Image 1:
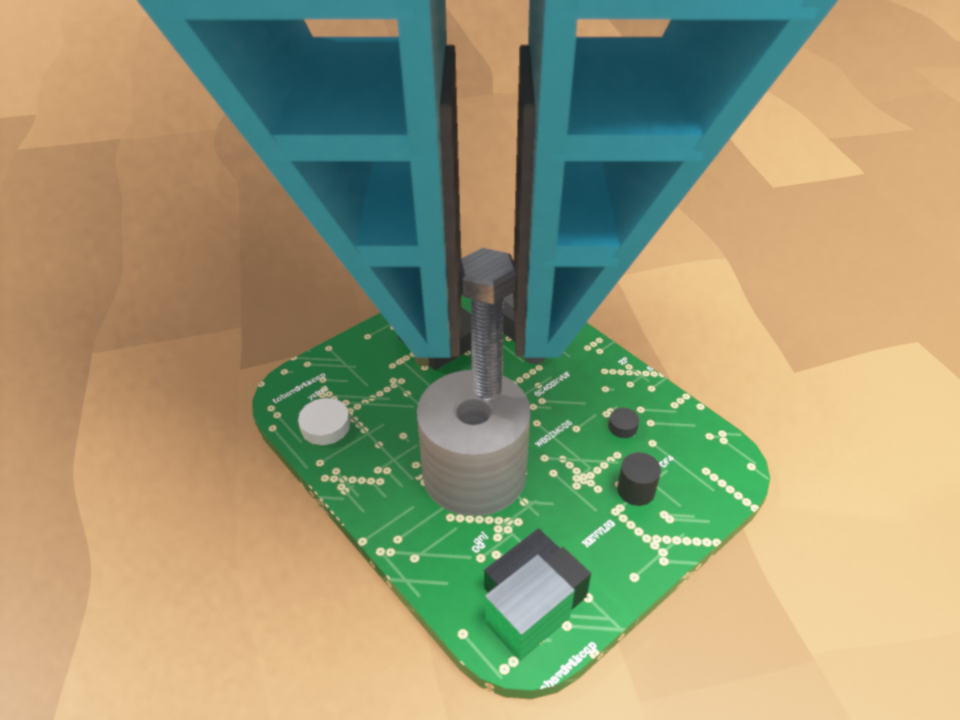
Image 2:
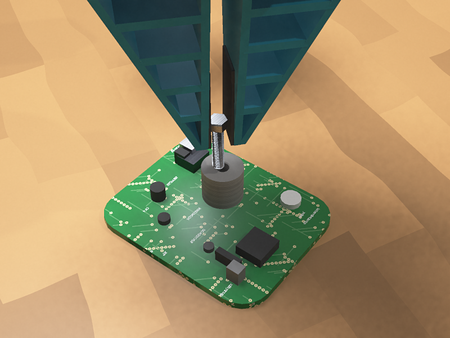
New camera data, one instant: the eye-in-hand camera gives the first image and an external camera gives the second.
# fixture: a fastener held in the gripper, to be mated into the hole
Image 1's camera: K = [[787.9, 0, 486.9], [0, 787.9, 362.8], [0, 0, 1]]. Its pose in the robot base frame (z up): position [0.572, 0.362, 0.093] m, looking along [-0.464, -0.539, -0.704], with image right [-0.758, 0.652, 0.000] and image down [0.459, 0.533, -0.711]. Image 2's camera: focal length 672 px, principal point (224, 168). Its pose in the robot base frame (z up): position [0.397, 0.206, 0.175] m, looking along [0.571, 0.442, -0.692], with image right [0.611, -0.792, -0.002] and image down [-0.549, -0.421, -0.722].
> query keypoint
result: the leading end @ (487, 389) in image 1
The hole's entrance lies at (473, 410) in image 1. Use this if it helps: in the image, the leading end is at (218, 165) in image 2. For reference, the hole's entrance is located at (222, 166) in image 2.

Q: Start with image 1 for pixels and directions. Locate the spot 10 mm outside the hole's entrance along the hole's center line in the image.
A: (472, 355)
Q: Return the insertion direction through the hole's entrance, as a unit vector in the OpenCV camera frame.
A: [0.00, 0.71, 0.70]
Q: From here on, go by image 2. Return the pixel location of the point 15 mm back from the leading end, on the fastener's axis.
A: (217, 132)
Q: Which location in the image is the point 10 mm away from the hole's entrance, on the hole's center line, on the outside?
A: (222, 144)
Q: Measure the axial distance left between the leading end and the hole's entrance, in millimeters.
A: 2.2
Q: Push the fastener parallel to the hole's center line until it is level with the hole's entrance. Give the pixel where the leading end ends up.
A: (218, 170)
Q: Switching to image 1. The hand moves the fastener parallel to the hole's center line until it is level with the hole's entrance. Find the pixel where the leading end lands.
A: (487, 401)
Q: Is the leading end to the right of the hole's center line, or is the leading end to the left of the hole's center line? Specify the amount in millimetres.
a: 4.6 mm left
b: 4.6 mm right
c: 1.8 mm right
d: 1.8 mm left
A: c
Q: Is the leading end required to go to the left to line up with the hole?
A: Yes
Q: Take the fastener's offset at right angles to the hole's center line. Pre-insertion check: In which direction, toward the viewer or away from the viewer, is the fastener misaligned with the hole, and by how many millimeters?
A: Away from the viewer, 1.6 mm
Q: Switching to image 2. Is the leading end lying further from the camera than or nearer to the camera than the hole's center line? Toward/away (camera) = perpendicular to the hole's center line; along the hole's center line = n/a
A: Nearer
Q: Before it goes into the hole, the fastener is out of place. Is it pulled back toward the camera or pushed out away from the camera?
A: Pulled back
